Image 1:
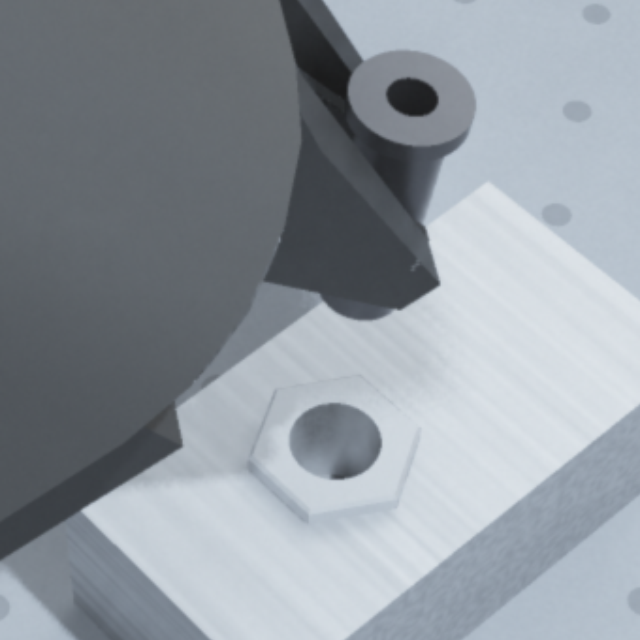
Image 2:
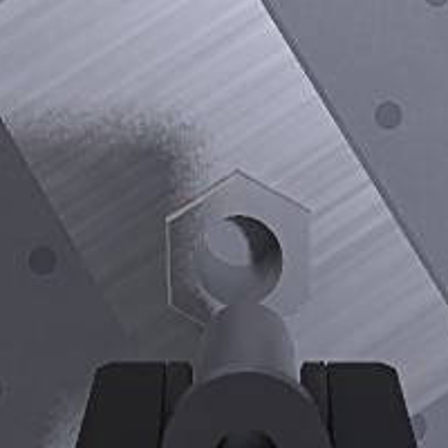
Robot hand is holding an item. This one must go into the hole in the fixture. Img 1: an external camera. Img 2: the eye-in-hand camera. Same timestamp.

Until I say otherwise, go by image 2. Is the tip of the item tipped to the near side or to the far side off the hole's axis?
Far side
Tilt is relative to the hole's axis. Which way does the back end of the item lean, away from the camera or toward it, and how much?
Toward the camera, 7 degrees.
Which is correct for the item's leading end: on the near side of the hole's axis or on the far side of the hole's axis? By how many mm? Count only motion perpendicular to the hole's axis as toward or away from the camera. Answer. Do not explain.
1.0 mm to the near side
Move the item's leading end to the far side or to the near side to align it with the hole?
Far side
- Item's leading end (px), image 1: (359, 286)
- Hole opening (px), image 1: (335, 441)
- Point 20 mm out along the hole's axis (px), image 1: (344, 326)
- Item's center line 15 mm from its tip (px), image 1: (388, 182)
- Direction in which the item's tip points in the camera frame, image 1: [-0.08, 0.56, 0.83]
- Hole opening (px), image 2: (239, 260)
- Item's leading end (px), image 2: (246, 352)
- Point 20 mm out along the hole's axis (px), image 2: (235, 331)
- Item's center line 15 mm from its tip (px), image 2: (246, 410)
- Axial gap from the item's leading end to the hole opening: 27.3 mm
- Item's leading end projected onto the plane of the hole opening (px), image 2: (248, 252)
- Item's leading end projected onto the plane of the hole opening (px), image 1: (346, 447)
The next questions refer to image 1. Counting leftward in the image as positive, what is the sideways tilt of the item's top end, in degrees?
-7°
